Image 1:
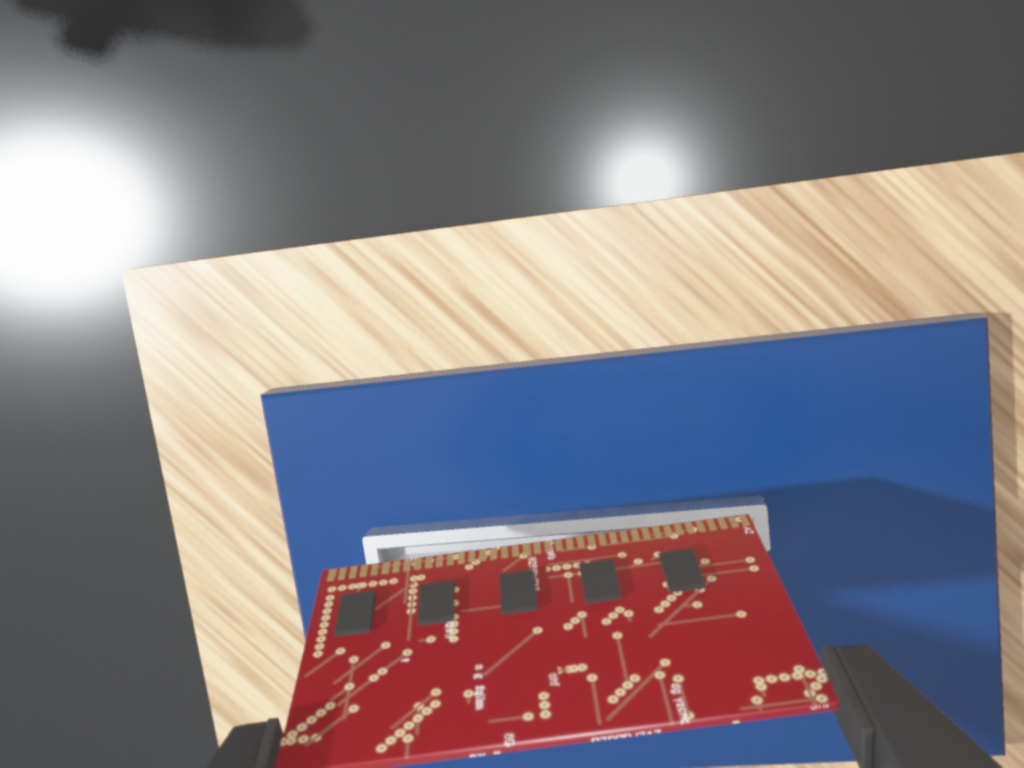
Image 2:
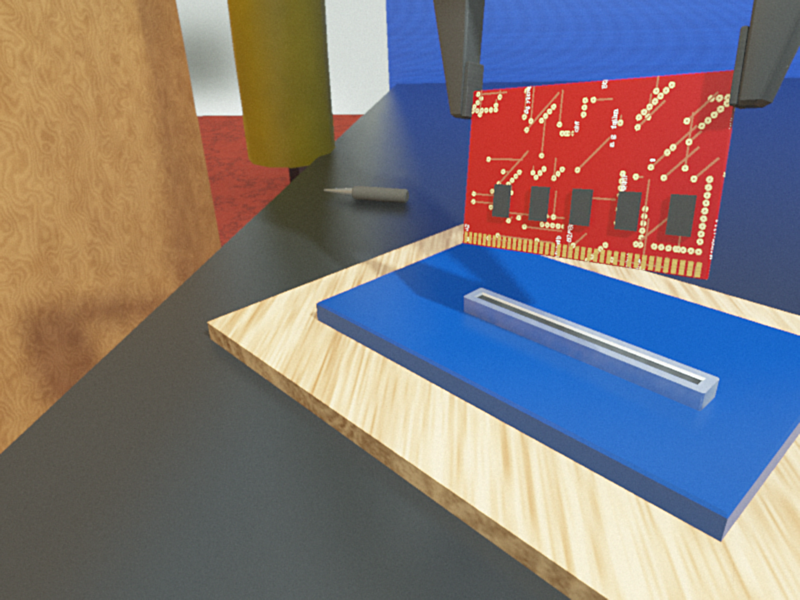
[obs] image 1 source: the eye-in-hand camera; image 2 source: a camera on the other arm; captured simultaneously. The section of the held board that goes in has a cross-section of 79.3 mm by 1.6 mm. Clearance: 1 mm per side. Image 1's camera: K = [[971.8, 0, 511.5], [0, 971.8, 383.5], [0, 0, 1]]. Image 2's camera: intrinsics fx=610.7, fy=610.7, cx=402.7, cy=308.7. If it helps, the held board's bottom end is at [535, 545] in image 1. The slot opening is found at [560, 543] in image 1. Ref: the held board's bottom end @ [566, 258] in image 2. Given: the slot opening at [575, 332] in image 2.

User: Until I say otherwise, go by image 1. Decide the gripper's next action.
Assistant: Tilt the held board's back end 12° to the left and 10° nearer to the camera, pivoting on its leading end. Shift the held board 4.9 mm to the right and 10.2 mm further from the camera. Then push it straight in.
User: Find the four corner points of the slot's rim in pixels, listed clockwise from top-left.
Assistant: [379, 550], [751, 521], [752, 537], [381, 565]
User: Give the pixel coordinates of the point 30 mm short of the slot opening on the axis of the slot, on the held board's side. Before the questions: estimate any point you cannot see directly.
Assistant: [547, 601]
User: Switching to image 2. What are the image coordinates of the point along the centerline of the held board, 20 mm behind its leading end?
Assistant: [573, 188]
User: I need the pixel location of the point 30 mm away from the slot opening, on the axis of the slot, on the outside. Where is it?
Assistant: [584, 246]
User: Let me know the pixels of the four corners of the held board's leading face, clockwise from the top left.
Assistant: [466, 243], [469, 243], [700, 278], [697, 278]
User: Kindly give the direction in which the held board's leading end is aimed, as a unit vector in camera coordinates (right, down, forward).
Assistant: [-0.05, 0.98, 0.21]
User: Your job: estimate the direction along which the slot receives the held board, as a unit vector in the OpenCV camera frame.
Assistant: [0.03, 0.89, 0.46]
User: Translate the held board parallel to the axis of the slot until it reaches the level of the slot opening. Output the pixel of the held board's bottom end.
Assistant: [557, 346]
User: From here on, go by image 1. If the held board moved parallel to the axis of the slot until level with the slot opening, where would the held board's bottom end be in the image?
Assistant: [550, 494]
